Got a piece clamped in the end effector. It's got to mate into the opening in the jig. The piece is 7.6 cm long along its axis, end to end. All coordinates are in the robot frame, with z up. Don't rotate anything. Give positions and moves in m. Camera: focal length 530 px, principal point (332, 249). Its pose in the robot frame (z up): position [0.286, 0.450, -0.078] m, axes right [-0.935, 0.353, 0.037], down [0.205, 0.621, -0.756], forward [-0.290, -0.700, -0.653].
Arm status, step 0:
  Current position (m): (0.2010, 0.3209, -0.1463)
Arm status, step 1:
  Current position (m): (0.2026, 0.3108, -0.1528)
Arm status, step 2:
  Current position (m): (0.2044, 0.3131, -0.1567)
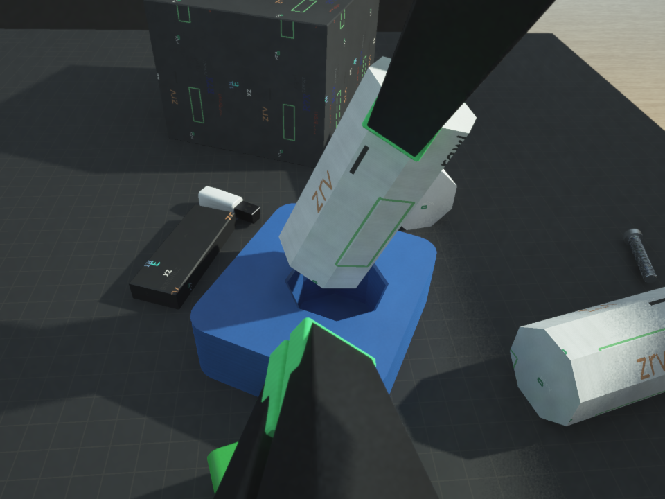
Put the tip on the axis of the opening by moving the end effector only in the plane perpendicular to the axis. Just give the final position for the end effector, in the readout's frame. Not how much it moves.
(0.2001, 0.3174, -0.1567)
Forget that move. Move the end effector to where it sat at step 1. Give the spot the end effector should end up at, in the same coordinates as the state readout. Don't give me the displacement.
(0.2026, 0.3108, -0.1528)
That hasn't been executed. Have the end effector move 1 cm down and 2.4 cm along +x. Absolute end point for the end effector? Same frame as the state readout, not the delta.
(0.2284, 0.3131, -0.1667)
